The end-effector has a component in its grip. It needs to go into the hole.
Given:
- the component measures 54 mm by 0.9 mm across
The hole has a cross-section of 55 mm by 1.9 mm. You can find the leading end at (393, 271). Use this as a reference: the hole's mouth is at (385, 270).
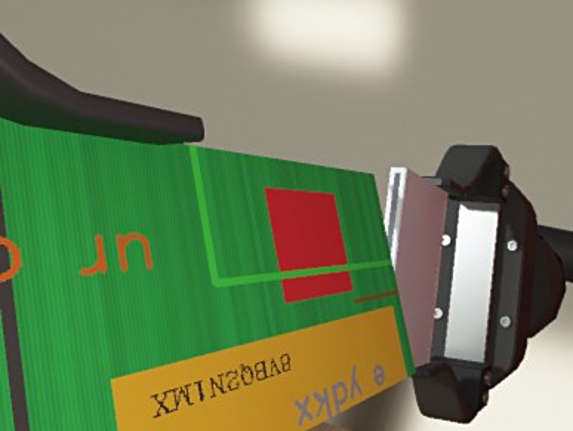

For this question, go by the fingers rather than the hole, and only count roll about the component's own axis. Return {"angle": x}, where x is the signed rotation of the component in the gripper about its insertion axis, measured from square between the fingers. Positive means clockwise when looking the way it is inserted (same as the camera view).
{"angle": -14.6}
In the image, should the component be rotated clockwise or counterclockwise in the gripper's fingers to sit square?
clockwise
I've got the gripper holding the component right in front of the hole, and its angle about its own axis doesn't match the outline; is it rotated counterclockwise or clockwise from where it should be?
It's rotated 17.6° counterclockwise from where it should be.
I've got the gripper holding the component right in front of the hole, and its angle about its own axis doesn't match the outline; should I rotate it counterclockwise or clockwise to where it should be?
Rotate it 17.6° clockwise.
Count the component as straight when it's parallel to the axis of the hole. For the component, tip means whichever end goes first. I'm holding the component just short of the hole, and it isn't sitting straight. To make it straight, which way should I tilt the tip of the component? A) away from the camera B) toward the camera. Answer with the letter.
A
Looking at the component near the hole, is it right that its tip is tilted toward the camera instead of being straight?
Yes
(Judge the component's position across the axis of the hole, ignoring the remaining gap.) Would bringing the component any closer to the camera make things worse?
Yes
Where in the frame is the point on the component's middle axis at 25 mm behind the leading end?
(331, 280)
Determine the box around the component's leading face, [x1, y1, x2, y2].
[372, 178, 415, 368]
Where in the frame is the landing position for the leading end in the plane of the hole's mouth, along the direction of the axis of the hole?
(398, 271)
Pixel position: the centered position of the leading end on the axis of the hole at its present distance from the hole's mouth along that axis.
(381, 269)
